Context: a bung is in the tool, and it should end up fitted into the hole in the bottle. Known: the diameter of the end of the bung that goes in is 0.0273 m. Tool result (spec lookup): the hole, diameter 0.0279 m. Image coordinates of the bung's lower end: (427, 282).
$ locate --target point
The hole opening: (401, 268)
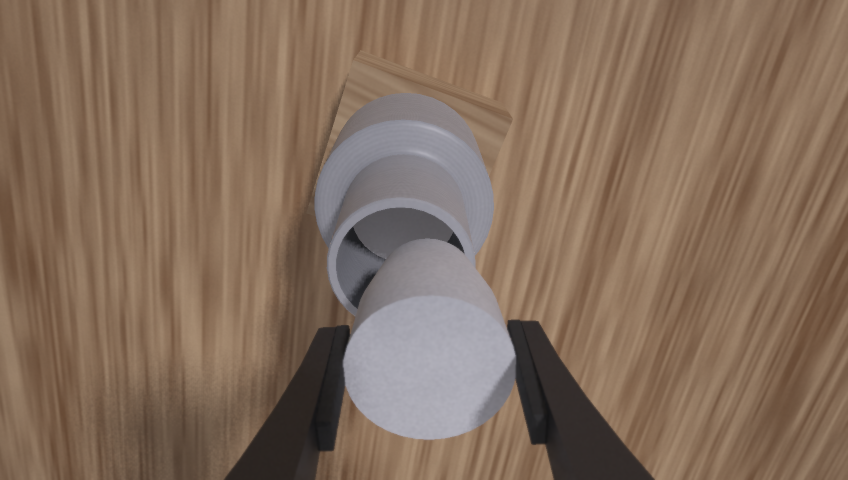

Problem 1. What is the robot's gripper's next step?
Move the bung 6 mm to the left and 3 mm toward the viewer. Then push it straight in.
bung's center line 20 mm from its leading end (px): (428, 333)
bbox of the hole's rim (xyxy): [336, 207, 466, 324]
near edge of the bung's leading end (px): (427, 238)
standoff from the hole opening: 0 mm
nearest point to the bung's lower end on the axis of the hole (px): (401, 268)
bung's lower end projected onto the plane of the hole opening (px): (427, 282)
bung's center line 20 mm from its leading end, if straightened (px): (428, 333)
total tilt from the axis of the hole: 0 degrees
